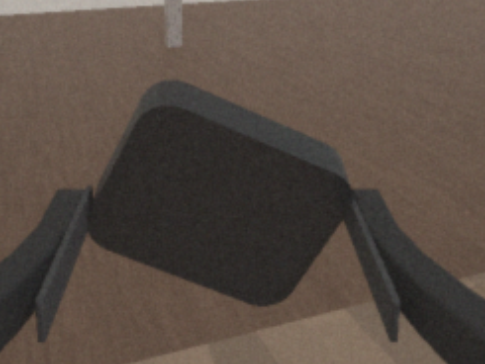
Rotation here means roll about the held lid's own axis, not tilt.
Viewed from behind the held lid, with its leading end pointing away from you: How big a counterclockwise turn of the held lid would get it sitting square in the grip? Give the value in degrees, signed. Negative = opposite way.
26
